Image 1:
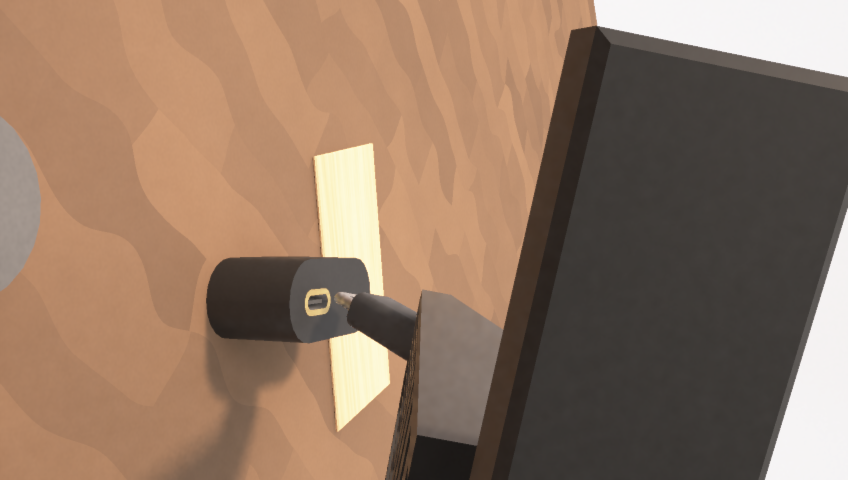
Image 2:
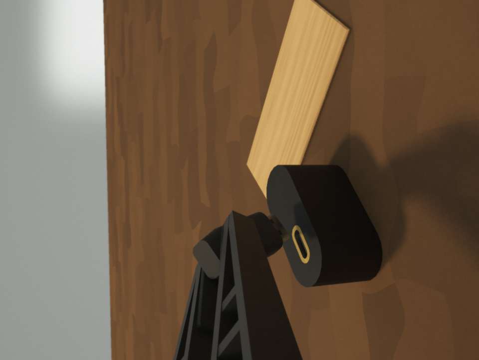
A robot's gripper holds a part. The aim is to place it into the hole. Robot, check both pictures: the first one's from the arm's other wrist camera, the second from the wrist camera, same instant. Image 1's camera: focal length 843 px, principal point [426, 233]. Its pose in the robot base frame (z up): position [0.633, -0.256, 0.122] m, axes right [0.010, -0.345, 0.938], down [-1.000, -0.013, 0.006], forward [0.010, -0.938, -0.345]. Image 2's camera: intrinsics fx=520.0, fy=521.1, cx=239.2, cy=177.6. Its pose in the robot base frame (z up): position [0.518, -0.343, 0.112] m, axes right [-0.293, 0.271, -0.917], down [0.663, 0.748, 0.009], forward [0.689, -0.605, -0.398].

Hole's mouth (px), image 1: [317, 301]
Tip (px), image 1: [349, 299]
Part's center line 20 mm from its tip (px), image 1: [408, 334]
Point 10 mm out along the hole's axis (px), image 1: [362, 303]
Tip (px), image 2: [279, 226]
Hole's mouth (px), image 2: [300, 244]
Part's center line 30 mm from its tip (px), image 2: [211, 257]
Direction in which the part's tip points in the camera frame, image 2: [0.57, -0.16, 0.80]
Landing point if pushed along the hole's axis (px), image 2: [292, 226]
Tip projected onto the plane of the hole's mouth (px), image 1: [331, 298]

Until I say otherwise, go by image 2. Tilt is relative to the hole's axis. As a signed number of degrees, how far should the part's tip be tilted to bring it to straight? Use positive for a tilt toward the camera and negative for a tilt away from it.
+30°

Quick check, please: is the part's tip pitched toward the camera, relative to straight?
No

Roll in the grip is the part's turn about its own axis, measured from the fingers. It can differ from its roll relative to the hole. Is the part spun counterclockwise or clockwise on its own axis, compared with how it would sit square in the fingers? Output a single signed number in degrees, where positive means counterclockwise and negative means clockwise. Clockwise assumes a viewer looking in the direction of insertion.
-11

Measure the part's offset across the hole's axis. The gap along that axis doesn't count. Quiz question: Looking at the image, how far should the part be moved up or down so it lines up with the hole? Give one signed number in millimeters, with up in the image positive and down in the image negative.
-5.0 mm

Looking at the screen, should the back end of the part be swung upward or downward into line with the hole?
upward

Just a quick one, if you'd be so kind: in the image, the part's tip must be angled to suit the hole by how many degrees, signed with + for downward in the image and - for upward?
+12°

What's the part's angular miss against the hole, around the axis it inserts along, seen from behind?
6 degrees clockwise

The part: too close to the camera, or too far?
Too far

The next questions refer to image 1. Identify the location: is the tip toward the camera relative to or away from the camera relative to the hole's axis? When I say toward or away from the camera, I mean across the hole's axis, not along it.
Away

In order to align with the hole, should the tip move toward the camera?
Yes
